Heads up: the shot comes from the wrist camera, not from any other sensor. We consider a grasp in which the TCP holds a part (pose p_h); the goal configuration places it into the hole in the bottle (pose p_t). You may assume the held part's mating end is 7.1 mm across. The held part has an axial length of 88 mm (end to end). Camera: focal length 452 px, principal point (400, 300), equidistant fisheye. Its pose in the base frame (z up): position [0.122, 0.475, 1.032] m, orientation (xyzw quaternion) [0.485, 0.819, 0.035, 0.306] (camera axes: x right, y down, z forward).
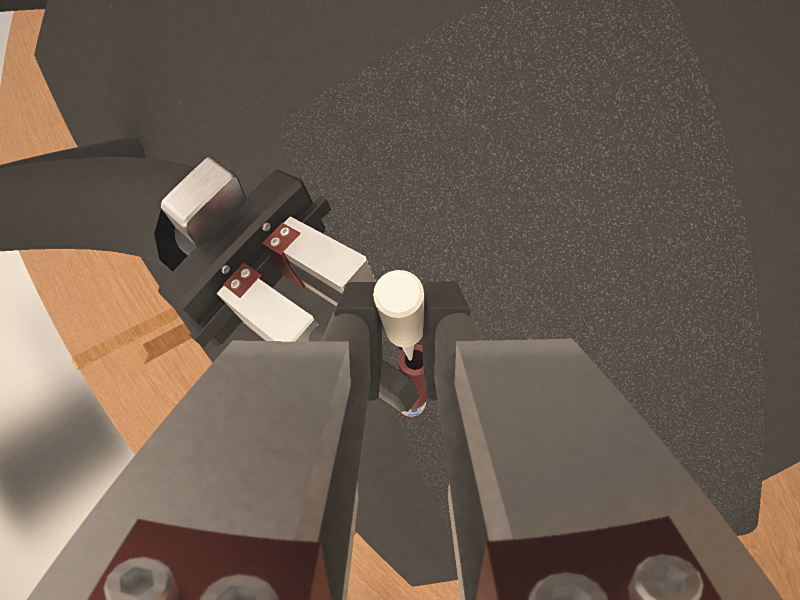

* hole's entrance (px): (414, 359)
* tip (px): (410, 358)
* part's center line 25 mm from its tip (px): (408, 346)
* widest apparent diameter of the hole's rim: 21 px
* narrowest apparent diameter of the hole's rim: 20 px
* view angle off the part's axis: 10°
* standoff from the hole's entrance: 5.0 mm
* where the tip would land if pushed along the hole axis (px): (410, 362)
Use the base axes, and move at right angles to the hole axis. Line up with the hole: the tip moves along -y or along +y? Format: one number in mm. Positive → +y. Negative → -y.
1.1
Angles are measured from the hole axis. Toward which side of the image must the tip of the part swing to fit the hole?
Left
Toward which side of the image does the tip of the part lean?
Right
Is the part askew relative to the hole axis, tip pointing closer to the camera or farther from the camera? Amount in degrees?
6° farther
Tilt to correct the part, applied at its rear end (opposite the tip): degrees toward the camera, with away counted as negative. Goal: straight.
-6°
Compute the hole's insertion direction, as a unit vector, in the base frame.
[0.80, 0.00, -0.60]
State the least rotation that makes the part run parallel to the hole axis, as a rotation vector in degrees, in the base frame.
[1, -6, 1]
